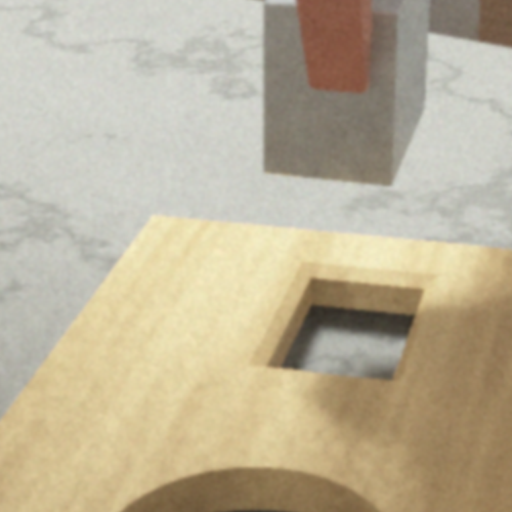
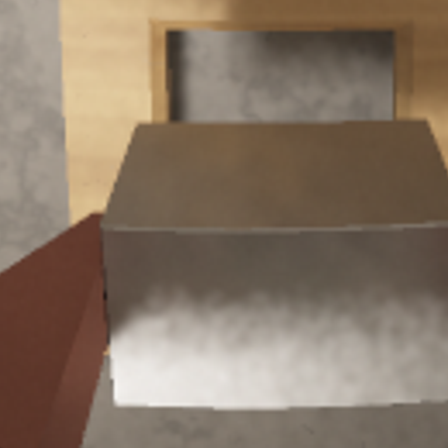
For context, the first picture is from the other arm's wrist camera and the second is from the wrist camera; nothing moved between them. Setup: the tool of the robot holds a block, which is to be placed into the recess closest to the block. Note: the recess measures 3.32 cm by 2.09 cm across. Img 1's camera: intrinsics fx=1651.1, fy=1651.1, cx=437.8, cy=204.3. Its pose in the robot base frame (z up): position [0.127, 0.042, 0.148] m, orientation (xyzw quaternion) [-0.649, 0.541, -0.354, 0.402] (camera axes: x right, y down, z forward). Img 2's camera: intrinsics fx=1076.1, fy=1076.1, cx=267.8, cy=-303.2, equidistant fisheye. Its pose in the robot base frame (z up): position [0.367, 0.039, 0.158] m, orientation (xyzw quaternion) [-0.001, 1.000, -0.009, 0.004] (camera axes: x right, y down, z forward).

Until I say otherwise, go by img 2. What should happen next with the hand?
It's lined up and straight, so guide it straight in.
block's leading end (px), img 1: x=348, y=140
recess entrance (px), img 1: x=348, y=317
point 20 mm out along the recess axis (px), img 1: x=348, y=211
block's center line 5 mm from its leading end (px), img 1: x=349, y=111
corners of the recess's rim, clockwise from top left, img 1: x=310, y=267, x=425, y=278, x=390, y=373, x=263, y=360
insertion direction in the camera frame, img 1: [-0.02, 0.90, 0.43]
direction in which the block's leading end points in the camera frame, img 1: [-0.04, 0.90, 0.43]
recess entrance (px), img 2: x=281, y=103
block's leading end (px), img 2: x=282, y=201
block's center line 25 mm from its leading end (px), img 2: x=284, y=309
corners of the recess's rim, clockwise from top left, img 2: x=163, y=33, x=400, y=32, x=396, y=167, x=166, y=167
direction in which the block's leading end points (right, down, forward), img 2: [0.01, 0.04, 1.00]
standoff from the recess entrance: 33 mm
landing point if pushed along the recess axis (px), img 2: x=281, y=103
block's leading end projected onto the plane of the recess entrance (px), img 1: x=348, y=317
